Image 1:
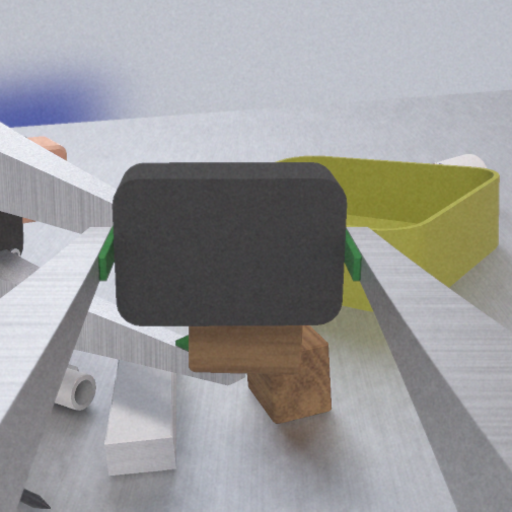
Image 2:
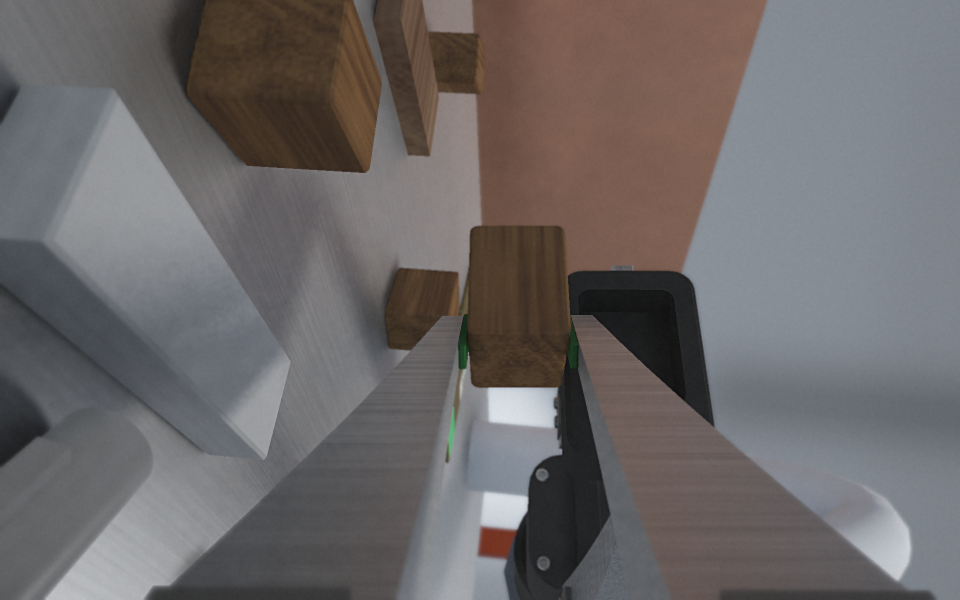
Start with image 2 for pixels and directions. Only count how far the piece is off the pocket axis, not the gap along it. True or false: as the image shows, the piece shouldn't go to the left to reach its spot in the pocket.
True

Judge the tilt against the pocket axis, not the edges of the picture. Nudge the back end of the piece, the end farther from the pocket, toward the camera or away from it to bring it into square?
Toward the camera

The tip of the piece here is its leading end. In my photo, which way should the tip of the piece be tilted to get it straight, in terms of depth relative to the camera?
Away from the camera
